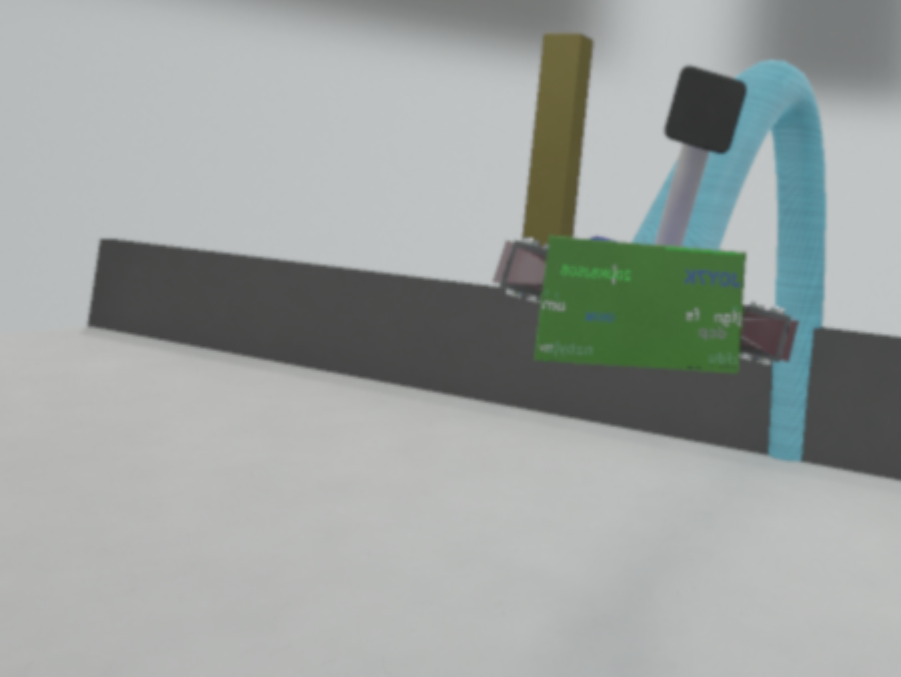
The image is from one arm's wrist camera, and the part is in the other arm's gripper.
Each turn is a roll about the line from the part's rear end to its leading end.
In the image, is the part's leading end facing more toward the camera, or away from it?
toward
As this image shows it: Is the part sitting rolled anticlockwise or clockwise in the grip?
anticlockwise
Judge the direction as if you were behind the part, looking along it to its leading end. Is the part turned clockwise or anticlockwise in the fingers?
clockwise
